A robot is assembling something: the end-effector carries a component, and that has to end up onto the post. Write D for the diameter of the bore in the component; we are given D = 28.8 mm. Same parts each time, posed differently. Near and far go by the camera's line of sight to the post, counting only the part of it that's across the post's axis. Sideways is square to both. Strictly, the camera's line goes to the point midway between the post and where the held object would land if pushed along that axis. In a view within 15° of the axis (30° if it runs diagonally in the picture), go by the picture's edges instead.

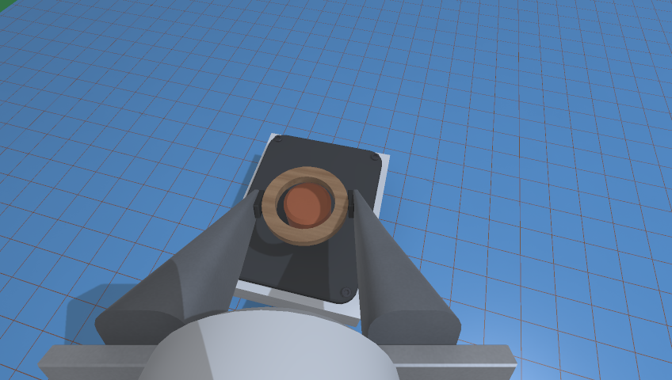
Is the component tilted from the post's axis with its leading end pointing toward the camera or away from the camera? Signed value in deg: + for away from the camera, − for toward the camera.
-2

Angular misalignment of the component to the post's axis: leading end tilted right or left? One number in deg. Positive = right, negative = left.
-1

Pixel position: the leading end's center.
[306, 206]

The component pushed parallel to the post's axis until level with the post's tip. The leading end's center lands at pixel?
[307, 214]

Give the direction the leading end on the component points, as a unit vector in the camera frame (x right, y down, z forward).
[0.00, 0.53, 0.85]

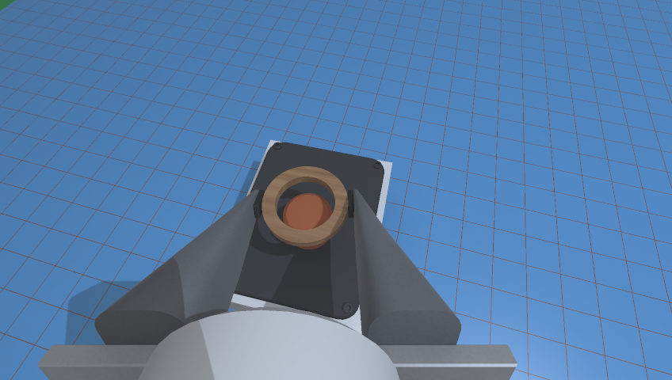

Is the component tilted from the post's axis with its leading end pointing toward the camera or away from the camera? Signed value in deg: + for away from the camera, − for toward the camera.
0

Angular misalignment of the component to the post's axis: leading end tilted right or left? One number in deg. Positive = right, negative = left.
0

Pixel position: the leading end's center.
[306, 206]

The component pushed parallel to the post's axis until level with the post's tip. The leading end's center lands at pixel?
[307, 212]

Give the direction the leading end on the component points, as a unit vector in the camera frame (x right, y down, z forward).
[0.00, 0.50, 0.87]

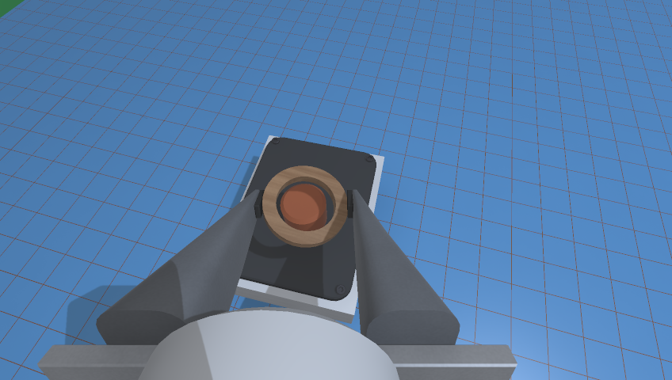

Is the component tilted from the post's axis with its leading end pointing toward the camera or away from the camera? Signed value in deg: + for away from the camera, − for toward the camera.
5

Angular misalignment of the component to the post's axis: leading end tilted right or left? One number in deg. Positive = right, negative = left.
-11

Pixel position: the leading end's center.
[305, 207]

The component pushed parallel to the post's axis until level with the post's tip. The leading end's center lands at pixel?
[307, 219]

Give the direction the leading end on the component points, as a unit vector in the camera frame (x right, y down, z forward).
[-0.20, 0.45, 0.87]

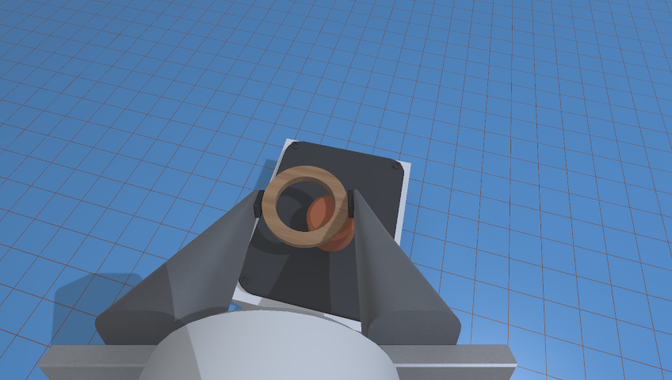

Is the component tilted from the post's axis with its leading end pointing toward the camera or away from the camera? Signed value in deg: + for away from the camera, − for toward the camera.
4

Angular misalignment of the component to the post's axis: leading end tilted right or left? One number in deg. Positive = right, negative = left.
-4

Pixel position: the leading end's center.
[305, 207]

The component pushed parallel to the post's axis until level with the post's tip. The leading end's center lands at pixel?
[306, 211]

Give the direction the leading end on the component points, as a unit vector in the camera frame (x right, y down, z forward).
[-0.09, 0.43, 0.90]

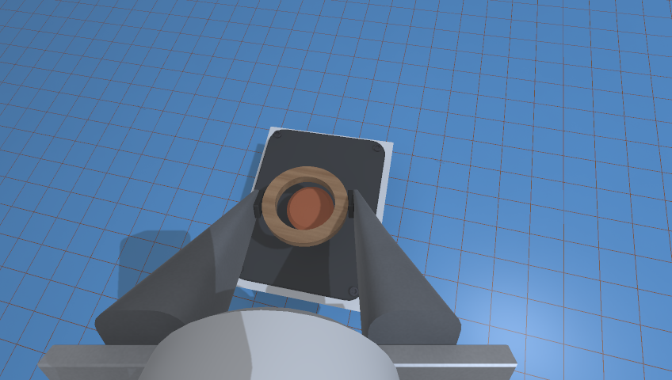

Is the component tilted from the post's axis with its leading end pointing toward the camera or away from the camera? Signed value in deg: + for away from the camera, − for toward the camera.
-6

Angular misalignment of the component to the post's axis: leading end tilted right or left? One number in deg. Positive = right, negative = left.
-8

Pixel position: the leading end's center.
[306, 206]

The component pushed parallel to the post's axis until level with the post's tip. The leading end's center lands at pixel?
[309, 213]

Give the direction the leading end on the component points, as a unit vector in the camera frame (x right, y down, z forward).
[0.00, 0.50, 0.87]

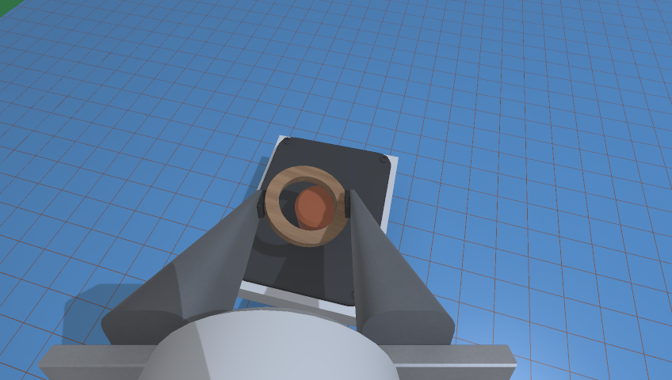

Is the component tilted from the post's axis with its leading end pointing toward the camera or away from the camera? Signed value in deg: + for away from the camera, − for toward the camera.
4

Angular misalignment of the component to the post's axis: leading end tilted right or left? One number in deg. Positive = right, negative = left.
-18

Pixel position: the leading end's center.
[306, 206]

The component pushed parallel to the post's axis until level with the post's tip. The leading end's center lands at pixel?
[308, 215]

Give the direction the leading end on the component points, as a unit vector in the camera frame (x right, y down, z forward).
[-0.31, 0.46, 0.83]

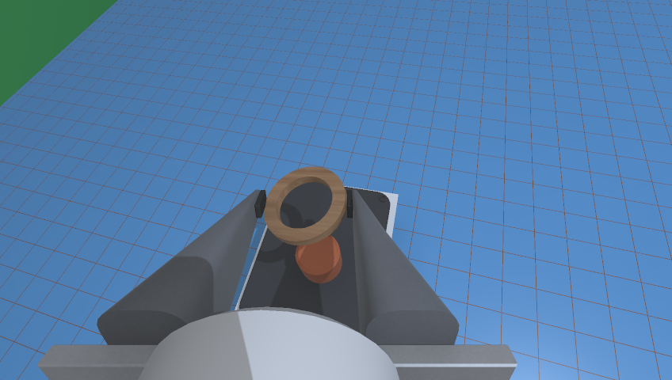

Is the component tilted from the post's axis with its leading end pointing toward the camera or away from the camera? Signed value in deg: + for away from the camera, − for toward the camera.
-6

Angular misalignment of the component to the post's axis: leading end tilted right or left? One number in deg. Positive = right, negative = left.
9

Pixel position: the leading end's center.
[307, 206]

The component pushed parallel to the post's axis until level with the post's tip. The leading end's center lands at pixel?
[316, 232]

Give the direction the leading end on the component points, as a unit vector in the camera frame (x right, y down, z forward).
[0.26, 0.53, 0.80]

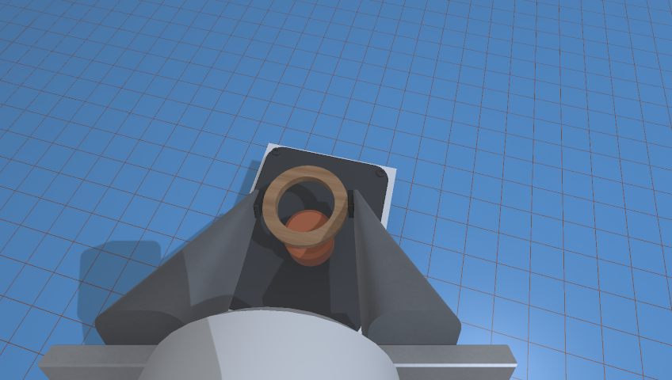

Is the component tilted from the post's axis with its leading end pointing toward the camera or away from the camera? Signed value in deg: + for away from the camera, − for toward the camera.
-1

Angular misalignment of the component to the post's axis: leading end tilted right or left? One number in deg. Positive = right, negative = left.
3

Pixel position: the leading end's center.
[306, 207]

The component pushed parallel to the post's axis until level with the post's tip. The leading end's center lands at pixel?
[307, 210]

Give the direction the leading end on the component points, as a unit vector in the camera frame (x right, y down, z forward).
[0.05, 0.42, 0.91]
